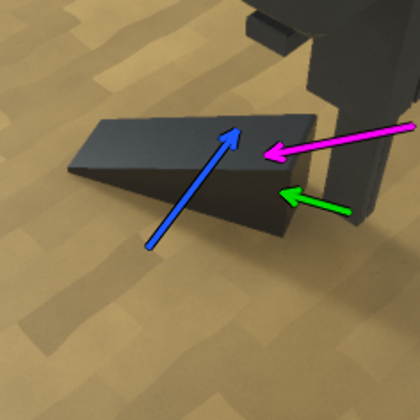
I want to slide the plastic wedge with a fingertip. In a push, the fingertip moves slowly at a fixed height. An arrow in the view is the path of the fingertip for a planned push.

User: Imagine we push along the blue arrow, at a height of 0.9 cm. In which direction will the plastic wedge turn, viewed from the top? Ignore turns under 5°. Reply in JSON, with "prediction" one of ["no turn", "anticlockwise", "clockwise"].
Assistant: {"prediction": "clockwise"}
